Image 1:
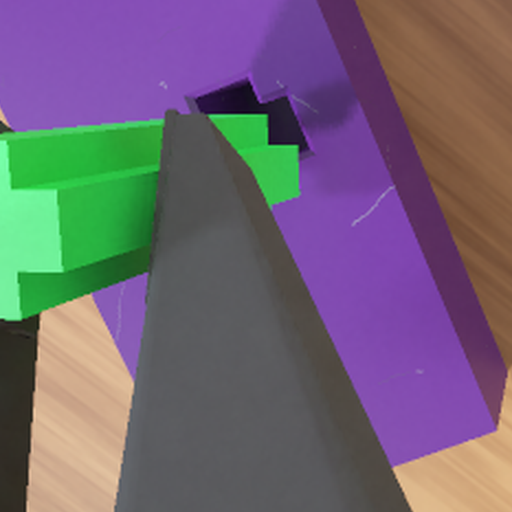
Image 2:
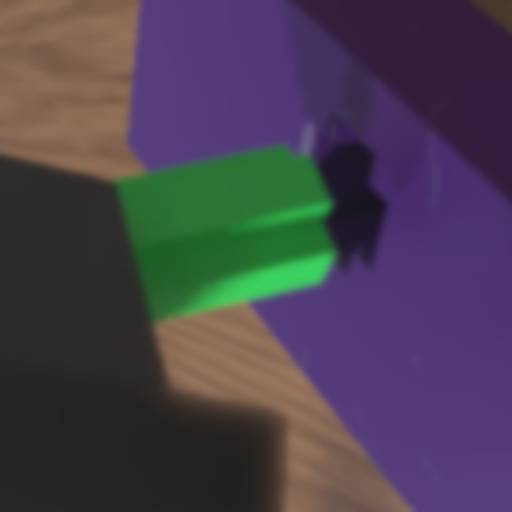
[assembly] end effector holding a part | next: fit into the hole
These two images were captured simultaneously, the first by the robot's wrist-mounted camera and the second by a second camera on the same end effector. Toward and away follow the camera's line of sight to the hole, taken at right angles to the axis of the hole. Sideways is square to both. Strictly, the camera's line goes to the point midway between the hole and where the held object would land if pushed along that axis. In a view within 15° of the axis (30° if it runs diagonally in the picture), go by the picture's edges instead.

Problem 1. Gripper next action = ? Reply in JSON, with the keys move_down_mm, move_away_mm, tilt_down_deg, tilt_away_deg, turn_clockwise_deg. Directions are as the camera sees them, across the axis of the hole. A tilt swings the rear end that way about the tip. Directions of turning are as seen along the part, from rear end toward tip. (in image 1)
{"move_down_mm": -3.0, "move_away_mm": 1.0, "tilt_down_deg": 6, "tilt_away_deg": -4, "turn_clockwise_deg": -20}
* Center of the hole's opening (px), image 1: x=243, y=143
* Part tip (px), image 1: x=245, y=170
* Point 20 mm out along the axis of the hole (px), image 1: x=183, y=168
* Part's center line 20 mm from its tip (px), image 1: x=161, y=188
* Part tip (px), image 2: x=303, y=212
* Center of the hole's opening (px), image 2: x=338, y=194
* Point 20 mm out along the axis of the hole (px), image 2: x=174, y=232
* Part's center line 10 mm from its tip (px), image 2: x=214, y=232
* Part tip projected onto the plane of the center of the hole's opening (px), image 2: x=354, y=200
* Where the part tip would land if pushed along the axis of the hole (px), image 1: x=261, y=161
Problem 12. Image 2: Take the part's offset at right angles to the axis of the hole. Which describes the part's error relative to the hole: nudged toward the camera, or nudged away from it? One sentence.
It's nudged toward the camera.
